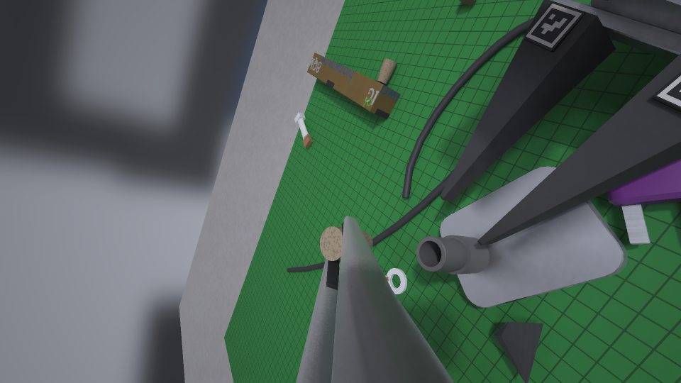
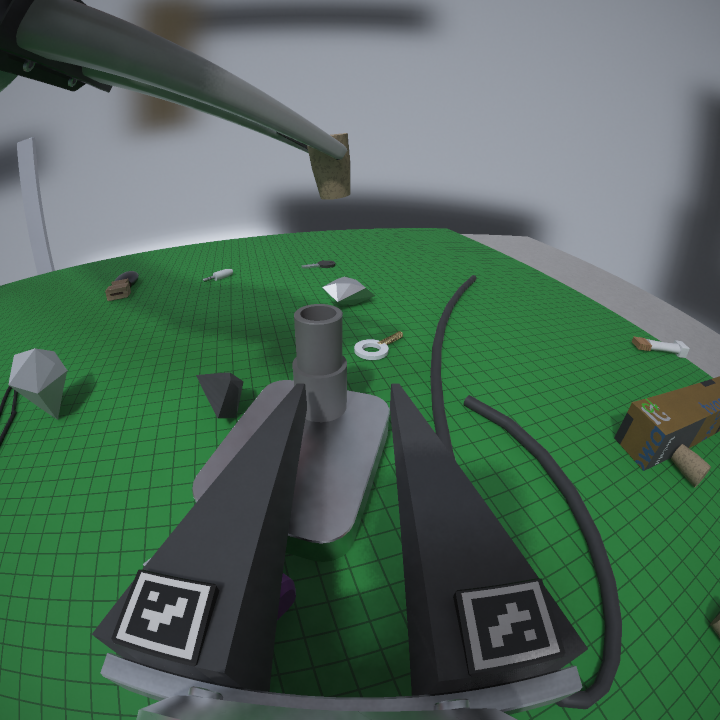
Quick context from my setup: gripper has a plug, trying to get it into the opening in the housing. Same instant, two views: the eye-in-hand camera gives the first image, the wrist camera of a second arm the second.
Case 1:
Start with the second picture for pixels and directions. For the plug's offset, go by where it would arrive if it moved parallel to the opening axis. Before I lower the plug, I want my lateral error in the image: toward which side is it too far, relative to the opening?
The right.

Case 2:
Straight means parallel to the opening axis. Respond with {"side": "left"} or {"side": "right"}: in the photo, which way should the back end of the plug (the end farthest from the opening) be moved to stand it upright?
{"side": "right"}

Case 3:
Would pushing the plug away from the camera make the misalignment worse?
Yes

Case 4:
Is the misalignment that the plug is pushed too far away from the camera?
Yes

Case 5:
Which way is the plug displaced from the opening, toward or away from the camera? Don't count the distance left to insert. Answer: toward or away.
away

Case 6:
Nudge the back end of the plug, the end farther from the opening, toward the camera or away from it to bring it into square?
Away from it

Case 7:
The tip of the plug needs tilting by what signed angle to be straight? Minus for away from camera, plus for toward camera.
+5°
